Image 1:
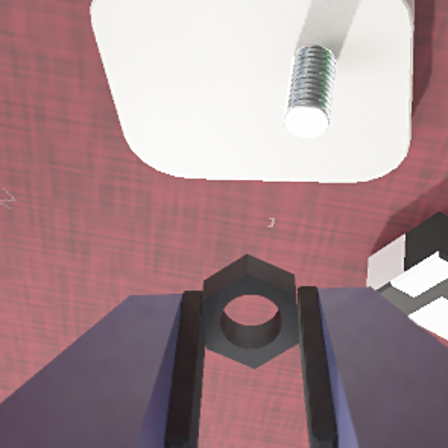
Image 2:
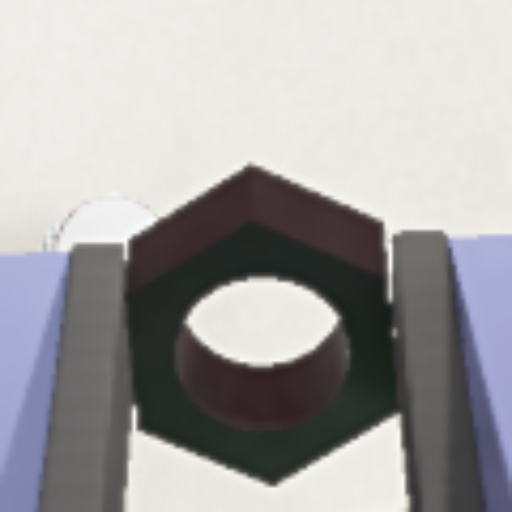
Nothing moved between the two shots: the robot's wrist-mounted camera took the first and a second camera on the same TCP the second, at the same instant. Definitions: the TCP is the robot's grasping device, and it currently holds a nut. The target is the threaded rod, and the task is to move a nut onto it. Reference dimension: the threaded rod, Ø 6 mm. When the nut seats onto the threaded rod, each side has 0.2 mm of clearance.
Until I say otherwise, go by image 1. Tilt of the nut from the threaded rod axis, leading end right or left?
Left
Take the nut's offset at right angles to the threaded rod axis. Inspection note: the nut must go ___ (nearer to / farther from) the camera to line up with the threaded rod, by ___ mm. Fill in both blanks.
Farther from, 2 mm
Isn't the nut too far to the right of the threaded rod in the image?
No
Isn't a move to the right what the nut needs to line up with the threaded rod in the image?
Yes
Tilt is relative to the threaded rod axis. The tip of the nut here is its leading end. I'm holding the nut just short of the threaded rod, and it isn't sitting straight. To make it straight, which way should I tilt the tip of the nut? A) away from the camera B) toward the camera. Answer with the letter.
B
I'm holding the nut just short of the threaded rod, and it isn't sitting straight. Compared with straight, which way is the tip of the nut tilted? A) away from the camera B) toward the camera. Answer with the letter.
A
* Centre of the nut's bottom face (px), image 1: [250, 299]
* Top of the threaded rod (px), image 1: [306, 123]
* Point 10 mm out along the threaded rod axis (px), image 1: [298, 182]
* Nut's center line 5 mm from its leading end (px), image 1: [251, 321]
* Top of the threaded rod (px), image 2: [113, 254]
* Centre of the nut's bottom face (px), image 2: [261, 291]
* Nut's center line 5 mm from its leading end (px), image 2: [262, 355]
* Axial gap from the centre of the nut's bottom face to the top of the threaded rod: 29 mm
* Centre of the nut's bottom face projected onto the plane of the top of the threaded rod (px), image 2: [181, 309]
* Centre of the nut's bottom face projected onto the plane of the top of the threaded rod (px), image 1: [280, 105]
